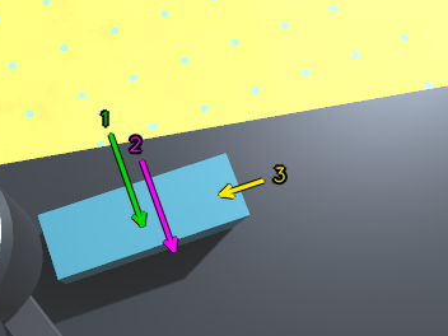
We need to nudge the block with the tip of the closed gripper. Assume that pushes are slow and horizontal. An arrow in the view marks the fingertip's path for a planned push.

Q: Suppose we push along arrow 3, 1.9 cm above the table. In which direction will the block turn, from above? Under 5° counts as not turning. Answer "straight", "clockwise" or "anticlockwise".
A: straight

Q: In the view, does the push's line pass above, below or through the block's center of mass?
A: Through it

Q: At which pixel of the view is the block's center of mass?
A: (142, 221)

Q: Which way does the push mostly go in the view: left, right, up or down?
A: left

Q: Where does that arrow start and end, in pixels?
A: From (262, 180) to (221, 194)
